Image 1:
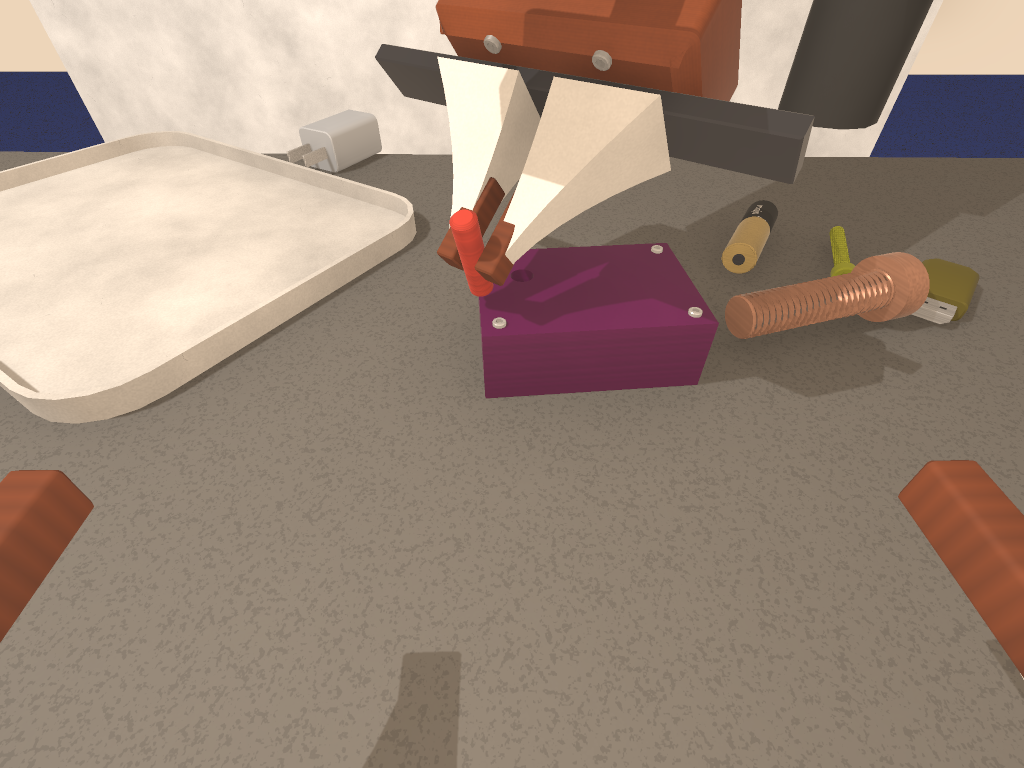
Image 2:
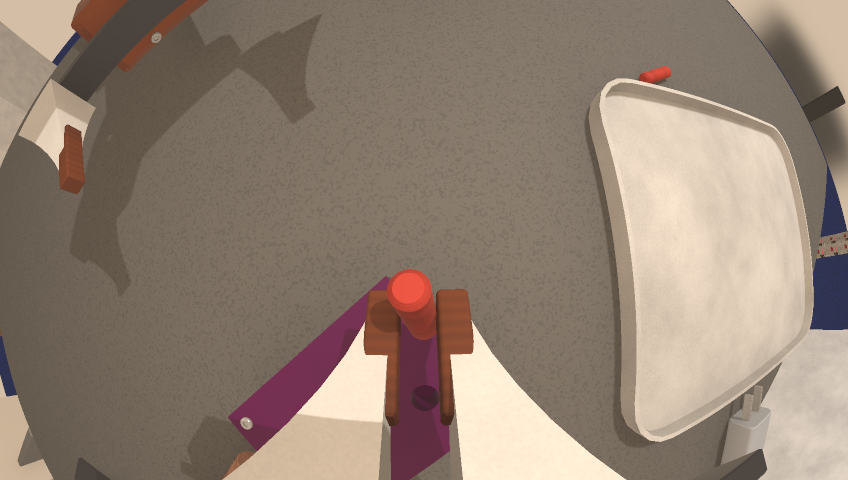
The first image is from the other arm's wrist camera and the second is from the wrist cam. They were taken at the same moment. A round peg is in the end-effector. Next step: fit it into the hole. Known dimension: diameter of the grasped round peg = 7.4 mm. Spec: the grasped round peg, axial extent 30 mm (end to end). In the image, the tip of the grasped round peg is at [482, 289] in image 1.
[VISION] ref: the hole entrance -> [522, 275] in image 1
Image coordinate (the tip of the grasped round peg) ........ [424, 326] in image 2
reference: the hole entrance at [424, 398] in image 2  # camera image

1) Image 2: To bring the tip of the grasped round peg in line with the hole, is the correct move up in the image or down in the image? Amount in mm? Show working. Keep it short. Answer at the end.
Tip at [424, 326], hole at [424, 398]
Gap along the axis ≈ 5.7 mm
Pushed straight in, it lands at [423, 323]
Its miss has a component of 74.9 px up in the image
Scale that way ≈ 3.51 px/mm
Offset = 74.9 / 3.51 = 21.3 mm
So: 21.3 mm down

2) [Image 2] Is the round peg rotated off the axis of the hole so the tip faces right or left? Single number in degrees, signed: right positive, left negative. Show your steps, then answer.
Tip at [424, 326]
20 mm back along its center line: [414, 304]
If it were straight, that would be at [426, 339]
The difference has a component of 11.3 px left
At about 5.36 px/mm, that's 11.3 / 5.36 = 2.1 mm
Its rear end leans asin(2.1 / 20) = 6° that way, so its tip points right
So: 6

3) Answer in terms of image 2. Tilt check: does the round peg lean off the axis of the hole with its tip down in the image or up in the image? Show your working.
Tip at [424, 326]
20 mm back along its center line: [414, 304]
If it were straight, that would be at [426, 339]
The difference has a component of 34.6 px up in the image
At about 5.26 px/mm, that's 34.6 / 5.26 = 6.6 mm
Its rear end leans asin(6.6 / 20) = 19° that way, so its tip points down in the image
So: Down
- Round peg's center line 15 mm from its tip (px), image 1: [473, 256]
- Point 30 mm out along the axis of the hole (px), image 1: [523, 188]
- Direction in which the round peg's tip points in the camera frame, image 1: [0.12, 0.45, 0.88]
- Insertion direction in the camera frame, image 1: [0.00, 0.72, 0.69]
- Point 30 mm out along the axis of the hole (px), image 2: [428, 451]
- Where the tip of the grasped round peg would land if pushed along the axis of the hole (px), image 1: [482, 304]

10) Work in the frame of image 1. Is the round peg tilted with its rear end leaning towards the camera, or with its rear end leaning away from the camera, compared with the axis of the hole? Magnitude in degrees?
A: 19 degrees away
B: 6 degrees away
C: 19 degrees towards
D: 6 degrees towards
C

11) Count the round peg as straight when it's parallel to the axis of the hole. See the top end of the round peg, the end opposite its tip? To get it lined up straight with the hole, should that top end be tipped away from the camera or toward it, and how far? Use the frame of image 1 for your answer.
Away from the camera, 19 degrees.
